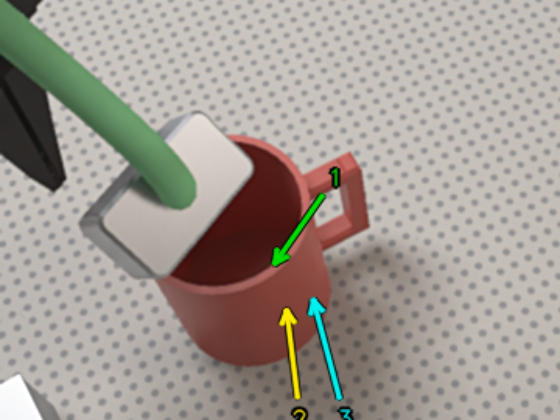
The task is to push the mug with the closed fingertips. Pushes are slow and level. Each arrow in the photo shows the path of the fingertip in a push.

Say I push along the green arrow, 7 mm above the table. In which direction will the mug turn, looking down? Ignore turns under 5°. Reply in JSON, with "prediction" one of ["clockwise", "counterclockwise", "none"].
{"prediction": "none"}

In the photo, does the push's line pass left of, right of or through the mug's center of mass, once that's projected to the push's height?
Through it

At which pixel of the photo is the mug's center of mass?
[252, 256]

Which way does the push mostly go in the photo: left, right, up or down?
down
